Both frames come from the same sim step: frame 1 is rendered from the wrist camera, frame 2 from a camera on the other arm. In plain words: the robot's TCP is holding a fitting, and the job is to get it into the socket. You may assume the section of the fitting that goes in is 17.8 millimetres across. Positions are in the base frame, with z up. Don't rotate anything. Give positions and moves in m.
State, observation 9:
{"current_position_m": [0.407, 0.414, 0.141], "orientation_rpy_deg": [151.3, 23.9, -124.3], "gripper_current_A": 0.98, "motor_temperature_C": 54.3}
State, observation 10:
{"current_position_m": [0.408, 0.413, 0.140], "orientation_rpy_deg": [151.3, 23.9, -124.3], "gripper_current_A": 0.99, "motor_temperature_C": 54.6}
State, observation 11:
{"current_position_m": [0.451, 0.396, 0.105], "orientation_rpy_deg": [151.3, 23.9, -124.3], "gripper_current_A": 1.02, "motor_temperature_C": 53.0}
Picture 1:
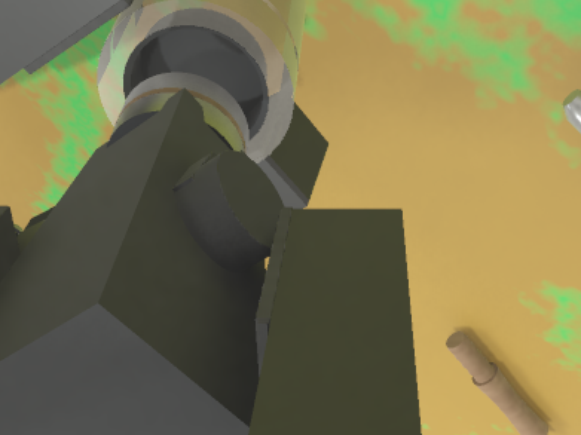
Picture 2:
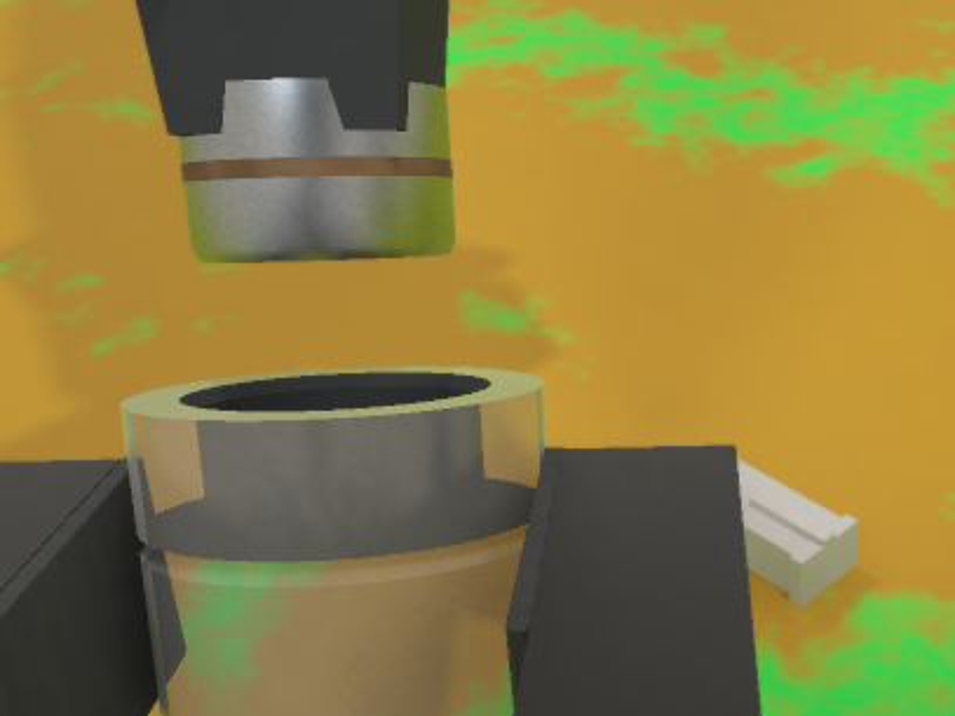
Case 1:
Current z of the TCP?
0.105 m
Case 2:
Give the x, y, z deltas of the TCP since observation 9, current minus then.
[0.044, -0.018, -0.036]
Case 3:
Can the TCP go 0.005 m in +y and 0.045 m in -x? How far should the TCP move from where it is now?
[-0.045, 0.005, 0.000]
